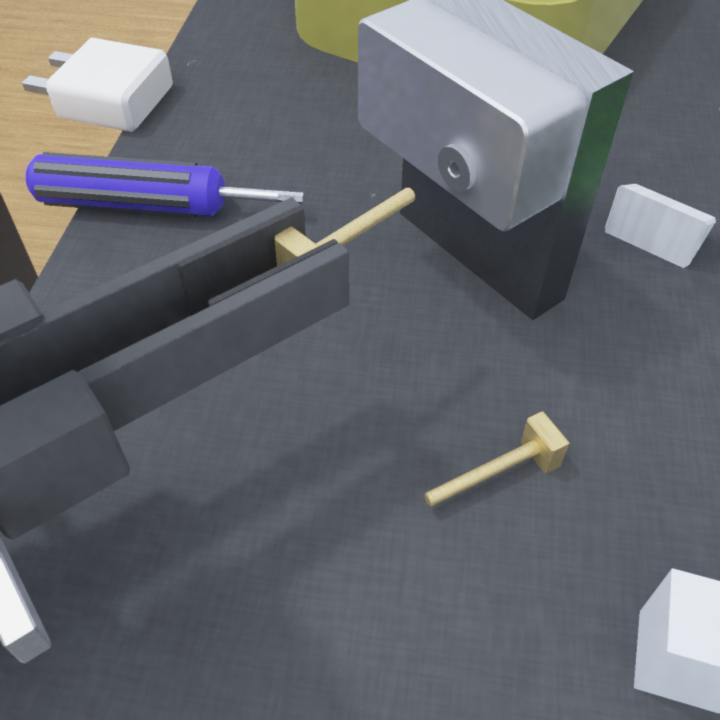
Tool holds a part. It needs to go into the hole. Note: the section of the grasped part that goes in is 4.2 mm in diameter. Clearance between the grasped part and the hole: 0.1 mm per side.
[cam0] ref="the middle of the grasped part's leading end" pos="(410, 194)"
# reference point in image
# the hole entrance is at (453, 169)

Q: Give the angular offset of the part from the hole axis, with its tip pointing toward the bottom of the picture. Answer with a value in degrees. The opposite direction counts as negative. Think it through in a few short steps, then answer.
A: Tip at (410, 194)
20 mm back along its center line: (360, 225)
If it were straight, that would be at (355, 222)
The difference has a component of 4.5 px toward the bottom of the picture
At about 3.67 px/mm, that's 4.5 / 3.67 = 1.2 mm
Its tail end leans asin(1.2 / 20) = 3° that way, so its tip points toward the top of the picture
So: -3
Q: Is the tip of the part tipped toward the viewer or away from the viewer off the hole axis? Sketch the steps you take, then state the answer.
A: Tip at (410, 194)
20 mm back along its center line: (360, 225)
If it were straight, that would be at (355, 222)
The difference has a component of 2.8 px toward the viewer
At about 1.7 px/mm, that's 2.8 / 1.7 = 1.6 mm
Its tail end leans asin(1.6 / 20) = 5° that way, so its tip points away from the viewer
So: away
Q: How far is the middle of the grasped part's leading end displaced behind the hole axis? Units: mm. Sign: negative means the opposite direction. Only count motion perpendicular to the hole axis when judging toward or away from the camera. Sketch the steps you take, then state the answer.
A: Tip at (410, 194), hole at (453, 169)
Gap along the axis ≈ 17.4 mm
Pushed straight in, it lands at (455, 170)
Its miss has a component of 0.9 px toward the viewer
Scale that way ≈ 2.02 px/mm
Offset = 0.9 / 2.02 = 0.4 mm
So: -0.4
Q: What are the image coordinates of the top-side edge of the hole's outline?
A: (450, 162)
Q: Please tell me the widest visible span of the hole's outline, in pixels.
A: 15 px
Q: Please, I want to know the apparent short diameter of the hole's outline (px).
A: 9 px
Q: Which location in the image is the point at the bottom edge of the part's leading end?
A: (414, 200)
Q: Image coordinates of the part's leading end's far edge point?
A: (406, 196)
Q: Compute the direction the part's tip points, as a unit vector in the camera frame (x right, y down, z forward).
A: [0.72, -0.53, 0.46]
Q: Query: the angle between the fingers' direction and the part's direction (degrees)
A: 8°
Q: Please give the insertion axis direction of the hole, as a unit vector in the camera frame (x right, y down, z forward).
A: [0.78, -0.48, 0.39]
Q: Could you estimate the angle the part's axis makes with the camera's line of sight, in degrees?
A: 53°
